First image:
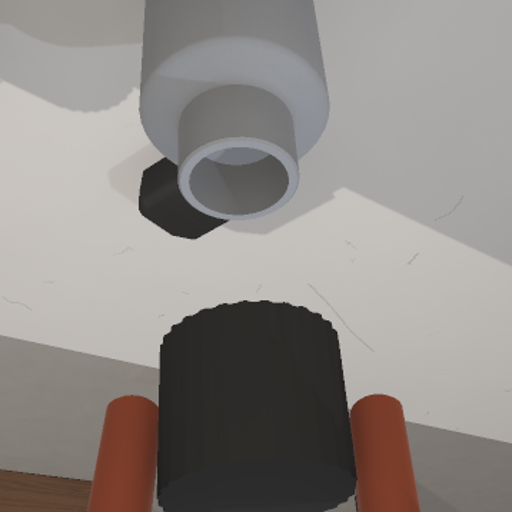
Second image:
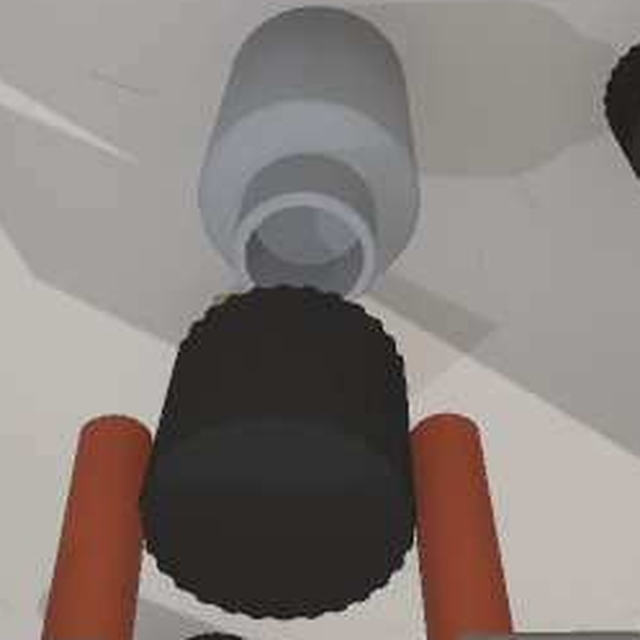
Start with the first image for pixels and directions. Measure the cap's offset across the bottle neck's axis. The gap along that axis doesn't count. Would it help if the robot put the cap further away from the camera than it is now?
No

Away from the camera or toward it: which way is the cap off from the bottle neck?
away

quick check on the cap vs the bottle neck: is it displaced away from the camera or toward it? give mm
away from the camera, 2.8 mm
